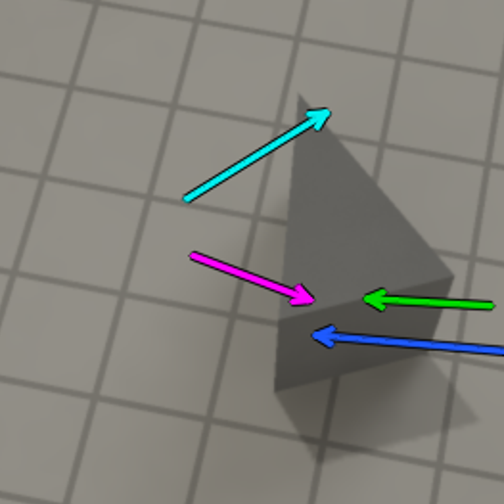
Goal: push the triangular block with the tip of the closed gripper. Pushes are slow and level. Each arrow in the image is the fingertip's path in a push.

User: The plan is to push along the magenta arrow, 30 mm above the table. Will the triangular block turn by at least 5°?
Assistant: Yes.

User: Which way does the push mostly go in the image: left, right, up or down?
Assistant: right
